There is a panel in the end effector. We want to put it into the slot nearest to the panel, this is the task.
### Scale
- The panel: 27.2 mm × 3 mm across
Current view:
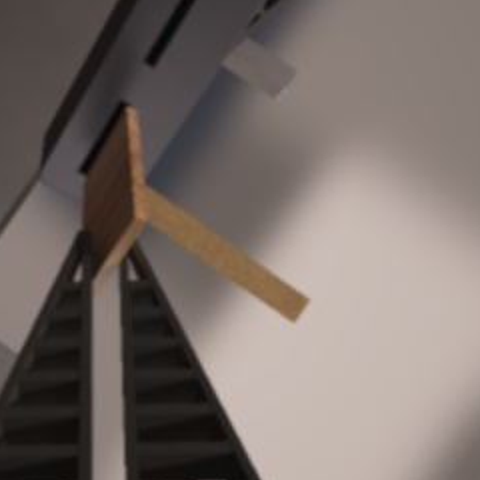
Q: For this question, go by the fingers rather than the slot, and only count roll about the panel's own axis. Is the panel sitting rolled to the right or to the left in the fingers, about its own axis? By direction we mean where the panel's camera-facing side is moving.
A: Right
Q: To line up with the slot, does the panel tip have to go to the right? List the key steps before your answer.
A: Tip at [109, 147], slot at [102, 140]
Gap along the axis ≈ 9.6 mm
Pushed straight in, it lands at [108, 130]
Its miss has a component of 6.2 px to the right
Scale that way ≈ 3.41 px/mm
Offset = 6.2 / 3.41 = 1.8 mm
So: No
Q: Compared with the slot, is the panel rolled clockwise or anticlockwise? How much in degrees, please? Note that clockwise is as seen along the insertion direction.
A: 1° anticlockwise
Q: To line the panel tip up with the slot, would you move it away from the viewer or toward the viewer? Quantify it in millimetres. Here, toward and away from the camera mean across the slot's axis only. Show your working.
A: Tip at [109, 147], slot at [102, 140]
Gap along the axis ≈ 9.6 mm
Pushed straight in, it lands at [108, 130]
Its miss has a component of 9.4 px toward the viewer
Scale that way ≈ 2.98 px/mm
Offset = 9.4 / 2.98 = 3.2 mm
So: 3.2 mm away
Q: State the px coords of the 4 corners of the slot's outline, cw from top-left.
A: [120, 100], [130, 105], [86, 177], [76, 173]
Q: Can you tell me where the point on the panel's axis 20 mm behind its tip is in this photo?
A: [110, 187]
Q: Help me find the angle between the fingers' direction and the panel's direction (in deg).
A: 11
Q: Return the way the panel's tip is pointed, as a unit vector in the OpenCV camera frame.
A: [-0.03, -0.58, 0.82]
